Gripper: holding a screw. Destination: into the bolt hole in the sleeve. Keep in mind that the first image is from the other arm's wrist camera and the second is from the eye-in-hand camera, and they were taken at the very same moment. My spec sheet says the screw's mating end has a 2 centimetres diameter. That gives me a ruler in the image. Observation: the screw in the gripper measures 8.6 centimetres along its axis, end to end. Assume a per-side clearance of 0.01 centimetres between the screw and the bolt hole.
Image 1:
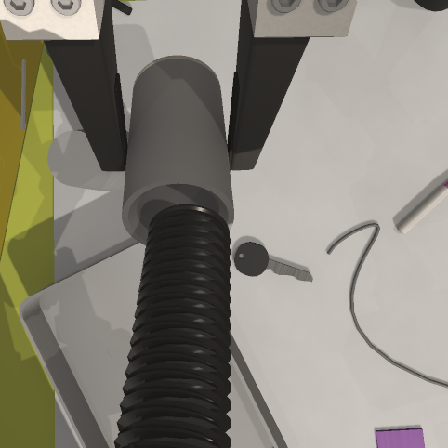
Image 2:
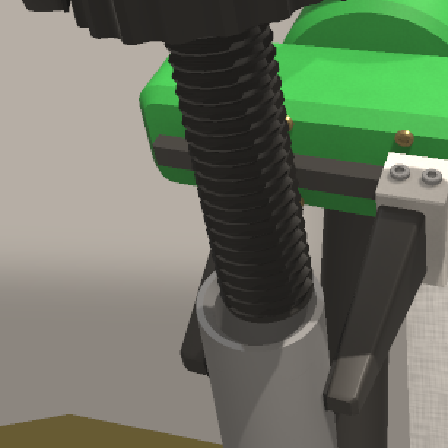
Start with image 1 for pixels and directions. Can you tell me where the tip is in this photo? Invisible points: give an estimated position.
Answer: (189, 231)
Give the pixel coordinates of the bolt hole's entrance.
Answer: (178, 218)
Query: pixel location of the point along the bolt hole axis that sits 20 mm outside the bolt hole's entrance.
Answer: (178, 289)
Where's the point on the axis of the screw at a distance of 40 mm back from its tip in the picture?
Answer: (176, 393)
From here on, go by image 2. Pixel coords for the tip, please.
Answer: (268, 291)
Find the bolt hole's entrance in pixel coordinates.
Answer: (259, 299)
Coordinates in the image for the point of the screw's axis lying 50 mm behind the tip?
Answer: (227, 79)
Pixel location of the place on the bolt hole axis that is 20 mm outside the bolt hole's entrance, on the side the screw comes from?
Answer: (248, 228)
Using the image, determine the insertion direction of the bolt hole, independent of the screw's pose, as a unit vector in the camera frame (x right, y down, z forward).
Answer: [0.14, 0.87, 0.48]
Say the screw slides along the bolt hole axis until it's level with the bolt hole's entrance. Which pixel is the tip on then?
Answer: (269, 304)
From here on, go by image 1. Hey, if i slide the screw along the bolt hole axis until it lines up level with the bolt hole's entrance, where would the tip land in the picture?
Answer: (188, 219)
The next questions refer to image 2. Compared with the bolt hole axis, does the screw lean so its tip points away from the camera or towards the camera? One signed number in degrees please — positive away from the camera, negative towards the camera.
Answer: -5
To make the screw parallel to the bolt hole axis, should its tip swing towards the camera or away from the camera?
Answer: Away
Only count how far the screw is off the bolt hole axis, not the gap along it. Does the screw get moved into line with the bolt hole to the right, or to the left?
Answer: left
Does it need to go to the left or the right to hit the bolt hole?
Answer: left
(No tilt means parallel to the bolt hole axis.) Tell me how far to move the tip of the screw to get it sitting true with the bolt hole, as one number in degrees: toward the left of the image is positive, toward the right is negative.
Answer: 3°
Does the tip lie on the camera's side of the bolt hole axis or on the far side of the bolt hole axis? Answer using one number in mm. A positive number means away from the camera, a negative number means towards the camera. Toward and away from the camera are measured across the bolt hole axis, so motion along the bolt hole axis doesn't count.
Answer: -1.6
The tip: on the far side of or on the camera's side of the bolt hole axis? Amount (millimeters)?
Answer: Camera's side, 1.6 mm
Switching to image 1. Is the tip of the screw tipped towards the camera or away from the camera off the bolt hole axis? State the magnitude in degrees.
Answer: Away, 4 degrees
